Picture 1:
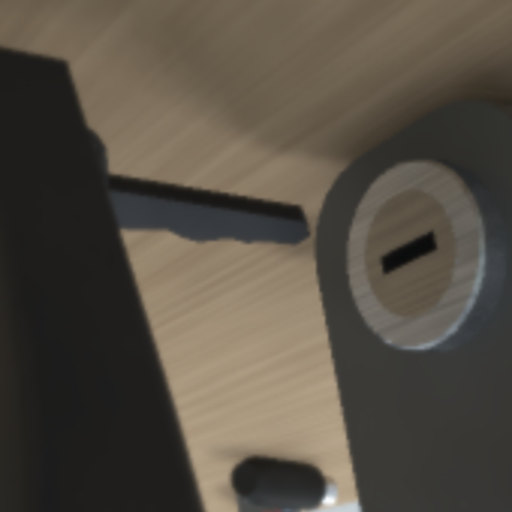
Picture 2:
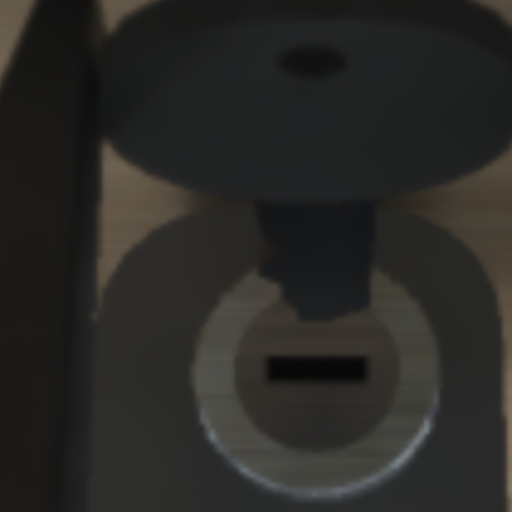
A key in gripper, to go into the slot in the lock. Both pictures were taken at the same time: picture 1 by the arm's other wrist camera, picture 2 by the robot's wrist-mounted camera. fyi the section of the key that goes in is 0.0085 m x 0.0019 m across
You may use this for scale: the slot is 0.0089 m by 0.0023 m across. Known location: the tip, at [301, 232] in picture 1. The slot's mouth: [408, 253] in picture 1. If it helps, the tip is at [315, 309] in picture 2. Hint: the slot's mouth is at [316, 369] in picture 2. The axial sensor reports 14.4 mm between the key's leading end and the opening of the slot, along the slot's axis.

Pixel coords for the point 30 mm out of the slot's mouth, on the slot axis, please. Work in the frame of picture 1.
[176, 230]
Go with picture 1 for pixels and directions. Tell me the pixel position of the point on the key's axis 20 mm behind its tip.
[140, 207]
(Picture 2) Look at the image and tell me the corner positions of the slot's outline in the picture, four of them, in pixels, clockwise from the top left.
[266, 356], [367, 356], [367, 382], [265, 382]
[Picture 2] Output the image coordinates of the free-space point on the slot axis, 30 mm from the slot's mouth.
[305, 260]
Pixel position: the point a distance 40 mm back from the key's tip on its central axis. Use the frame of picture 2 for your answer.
[312, 89]
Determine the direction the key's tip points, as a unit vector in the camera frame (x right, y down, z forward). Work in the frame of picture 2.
[-0.01, 0.45, 0.89]
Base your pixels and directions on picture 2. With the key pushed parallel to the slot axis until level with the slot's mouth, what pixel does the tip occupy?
[320, 357]
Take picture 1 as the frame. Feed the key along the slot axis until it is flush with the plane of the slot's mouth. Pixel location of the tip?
[408, 243]
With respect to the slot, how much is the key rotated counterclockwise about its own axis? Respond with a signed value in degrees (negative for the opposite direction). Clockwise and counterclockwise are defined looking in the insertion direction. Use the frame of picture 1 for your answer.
1.5
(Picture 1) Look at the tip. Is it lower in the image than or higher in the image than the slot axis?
Higher
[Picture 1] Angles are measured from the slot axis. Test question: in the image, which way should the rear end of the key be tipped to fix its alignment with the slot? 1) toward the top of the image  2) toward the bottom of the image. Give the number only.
2
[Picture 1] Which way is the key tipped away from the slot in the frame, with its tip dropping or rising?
dropping
